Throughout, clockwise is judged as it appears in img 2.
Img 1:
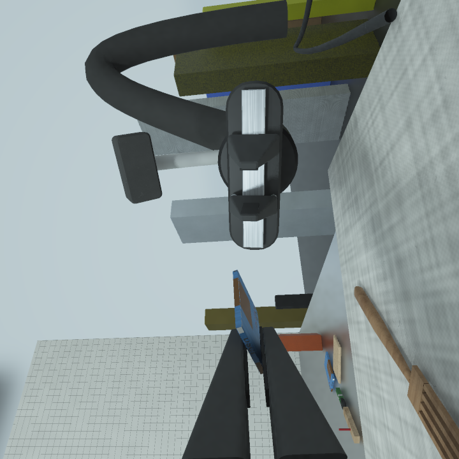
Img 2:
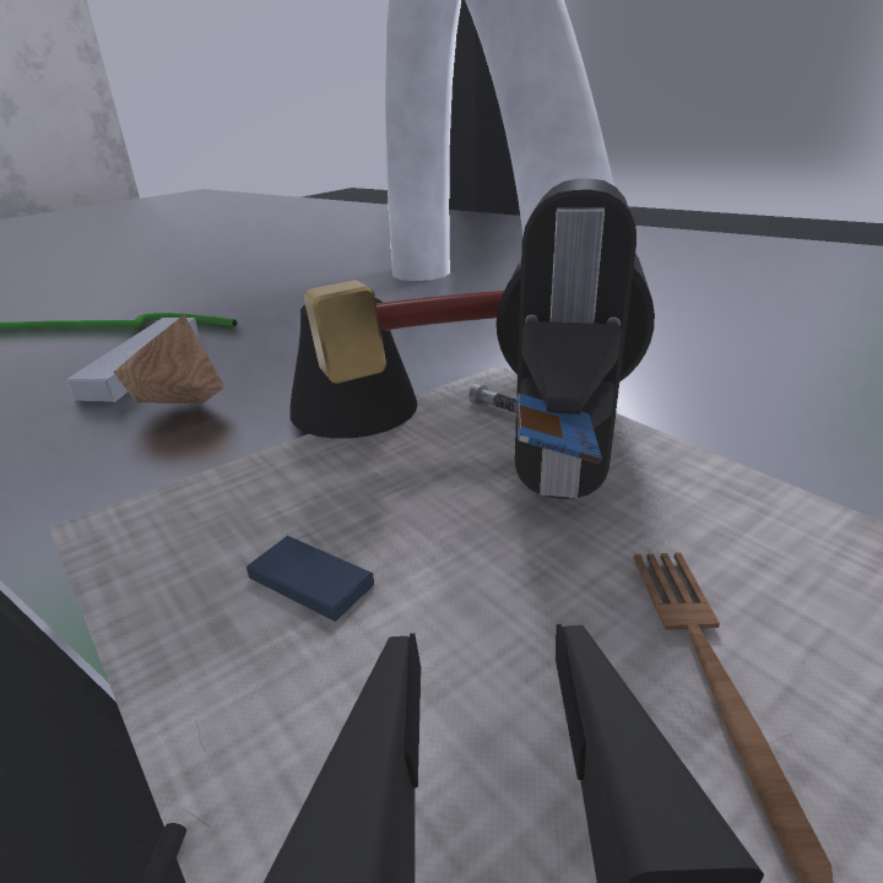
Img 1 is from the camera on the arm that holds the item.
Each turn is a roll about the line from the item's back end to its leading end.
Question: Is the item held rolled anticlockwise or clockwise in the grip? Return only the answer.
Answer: Clockwise
